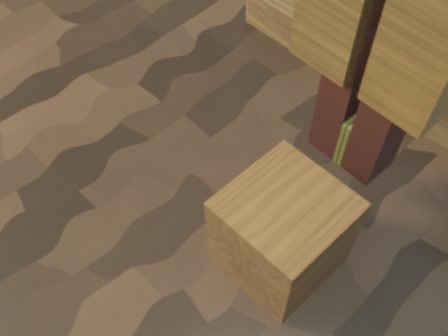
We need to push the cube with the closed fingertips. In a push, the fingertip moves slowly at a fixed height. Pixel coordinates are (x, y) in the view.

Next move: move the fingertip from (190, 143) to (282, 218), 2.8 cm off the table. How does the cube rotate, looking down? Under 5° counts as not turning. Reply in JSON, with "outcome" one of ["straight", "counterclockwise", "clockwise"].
{"outcome": "straight"}
